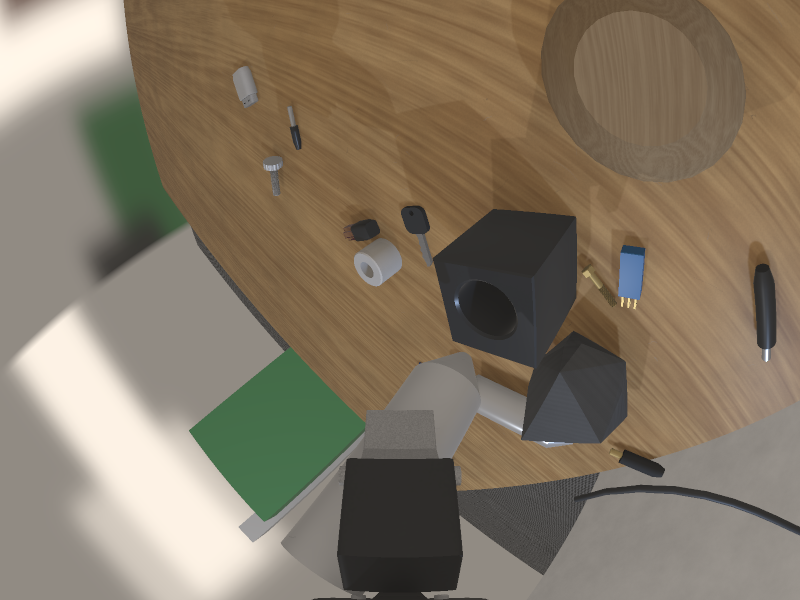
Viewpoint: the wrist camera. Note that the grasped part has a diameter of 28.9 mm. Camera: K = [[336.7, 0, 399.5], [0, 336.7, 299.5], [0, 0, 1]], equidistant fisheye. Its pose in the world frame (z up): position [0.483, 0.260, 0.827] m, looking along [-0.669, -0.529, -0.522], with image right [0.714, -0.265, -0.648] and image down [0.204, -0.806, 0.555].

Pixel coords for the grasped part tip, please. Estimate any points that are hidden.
(464, 357)
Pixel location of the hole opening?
(484, 311)
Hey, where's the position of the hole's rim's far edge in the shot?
(472, 327)
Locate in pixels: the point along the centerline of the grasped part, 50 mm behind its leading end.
(400, 460)
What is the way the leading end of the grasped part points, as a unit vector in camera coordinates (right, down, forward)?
[0.52, -0.59, 0.62]
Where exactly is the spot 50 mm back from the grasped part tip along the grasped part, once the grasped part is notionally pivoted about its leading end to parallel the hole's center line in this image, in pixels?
(381, 449)
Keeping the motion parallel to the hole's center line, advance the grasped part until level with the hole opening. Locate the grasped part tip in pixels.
(490, 326)
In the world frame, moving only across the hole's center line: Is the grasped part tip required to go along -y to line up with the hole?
No
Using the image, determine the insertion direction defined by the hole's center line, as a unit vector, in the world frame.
[0.00, 0.00, -1.00]
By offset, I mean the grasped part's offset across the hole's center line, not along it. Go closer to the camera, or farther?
Closer.
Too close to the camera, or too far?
Too far.
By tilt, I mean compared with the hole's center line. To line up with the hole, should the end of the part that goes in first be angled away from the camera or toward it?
toward
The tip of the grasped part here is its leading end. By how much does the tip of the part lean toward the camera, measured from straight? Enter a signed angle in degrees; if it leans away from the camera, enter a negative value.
-5°
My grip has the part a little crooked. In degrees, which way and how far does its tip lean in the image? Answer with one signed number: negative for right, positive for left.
8°
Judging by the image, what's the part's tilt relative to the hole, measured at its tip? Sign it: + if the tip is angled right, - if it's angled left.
-8°
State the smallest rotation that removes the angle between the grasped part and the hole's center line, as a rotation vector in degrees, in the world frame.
[-1, -9, 0]
